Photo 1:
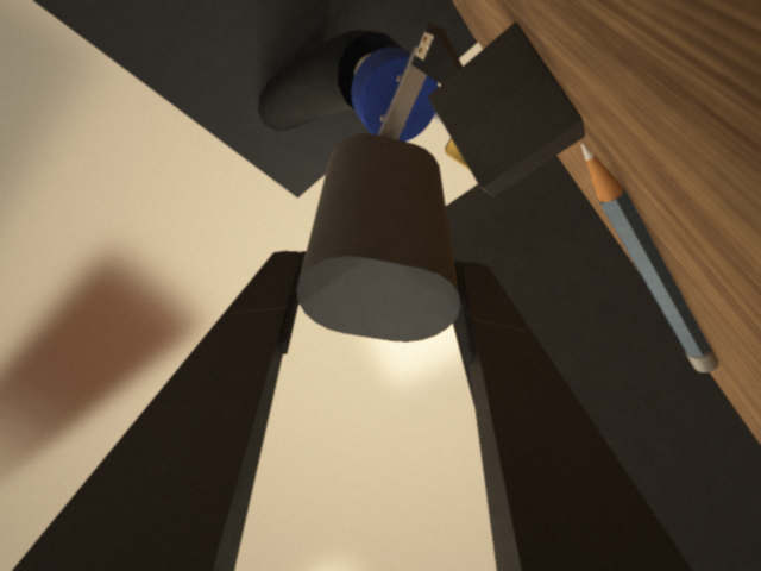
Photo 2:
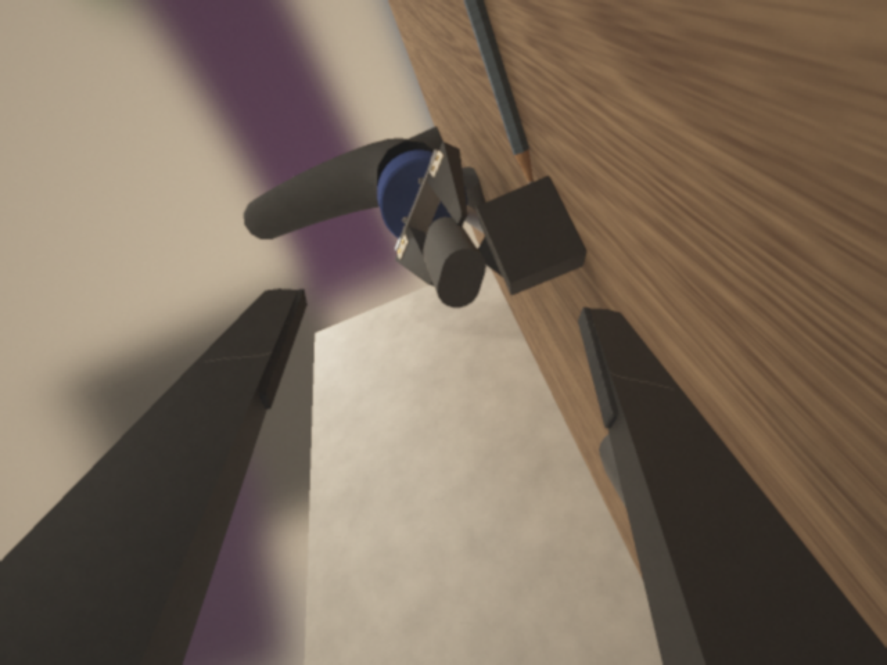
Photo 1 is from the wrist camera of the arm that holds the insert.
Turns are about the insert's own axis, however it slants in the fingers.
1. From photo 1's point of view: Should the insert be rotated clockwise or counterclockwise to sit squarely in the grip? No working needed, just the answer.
counterclockwise
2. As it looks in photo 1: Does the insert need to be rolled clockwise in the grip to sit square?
no
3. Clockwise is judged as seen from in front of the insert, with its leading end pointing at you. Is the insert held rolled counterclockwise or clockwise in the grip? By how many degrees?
counterclockwise, 10°
